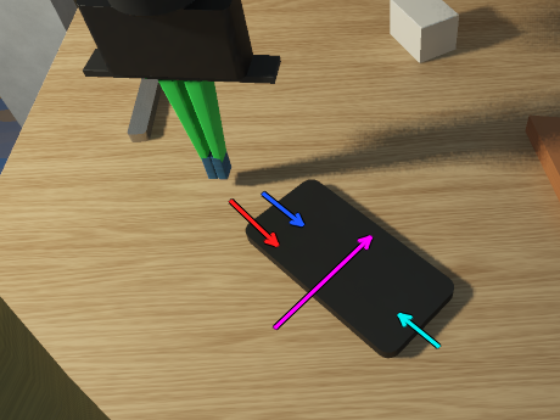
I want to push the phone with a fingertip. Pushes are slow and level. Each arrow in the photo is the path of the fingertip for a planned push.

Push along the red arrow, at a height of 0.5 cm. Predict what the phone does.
It slides, and turns counterclockwise by about 10° (seen from above).
